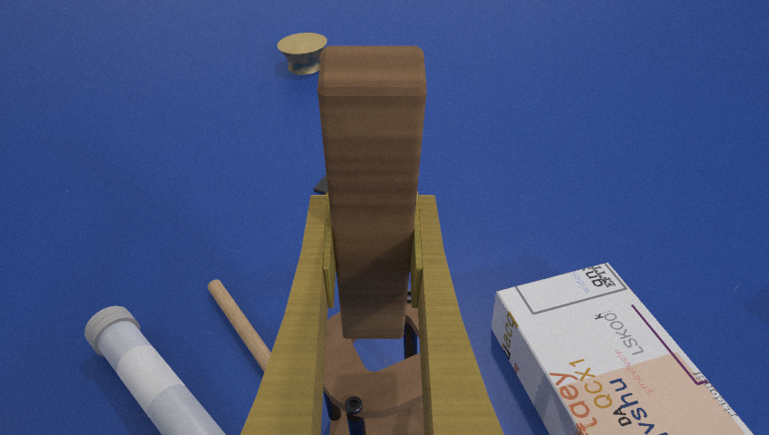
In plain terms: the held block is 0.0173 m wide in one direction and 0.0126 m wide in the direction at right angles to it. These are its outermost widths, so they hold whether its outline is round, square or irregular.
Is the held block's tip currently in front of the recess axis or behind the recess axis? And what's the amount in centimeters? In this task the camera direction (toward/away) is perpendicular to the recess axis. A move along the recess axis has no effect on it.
0.4 cm in front

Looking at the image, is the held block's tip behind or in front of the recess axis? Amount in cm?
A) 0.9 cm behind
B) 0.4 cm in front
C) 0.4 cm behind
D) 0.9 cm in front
B

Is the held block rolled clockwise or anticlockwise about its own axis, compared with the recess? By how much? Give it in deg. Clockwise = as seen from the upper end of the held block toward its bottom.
25 degrees clockwise

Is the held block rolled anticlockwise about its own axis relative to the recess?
No

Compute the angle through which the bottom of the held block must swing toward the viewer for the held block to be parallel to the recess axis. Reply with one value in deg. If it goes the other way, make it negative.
+12

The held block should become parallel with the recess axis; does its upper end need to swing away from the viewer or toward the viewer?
Away

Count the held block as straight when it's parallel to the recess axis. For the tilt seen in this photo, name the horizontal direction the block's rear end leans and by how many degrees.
Right, 2°

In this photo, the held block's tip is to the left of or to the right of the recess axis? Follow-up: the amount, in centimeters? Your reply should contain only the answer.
0.4 cm left

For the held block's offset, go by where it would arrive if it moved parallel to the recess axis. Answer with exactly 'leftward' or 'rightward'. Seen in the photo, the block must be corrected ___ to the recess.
rightward
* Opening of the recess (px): (388,341)
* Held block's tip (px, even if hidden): (373,320)
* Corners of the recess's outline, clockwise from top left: (348,335), (406,311), (430,348), (369,374)
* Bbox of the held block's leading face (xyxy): [346, 304, 400, 337]
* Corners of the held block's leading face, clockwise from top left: (347,304), (399,304), (400,337), (346,337)
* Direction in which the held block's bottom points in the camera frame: [0.00, 0.61, 0.79]
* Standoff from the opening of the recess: 1.6 cm
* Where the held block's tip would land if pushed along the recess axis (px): (376,353)
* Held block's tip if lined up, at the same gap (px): (386,308)
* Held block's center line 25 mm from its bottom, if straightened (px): (367,260)
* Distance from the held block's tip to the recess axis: 0.6 cm
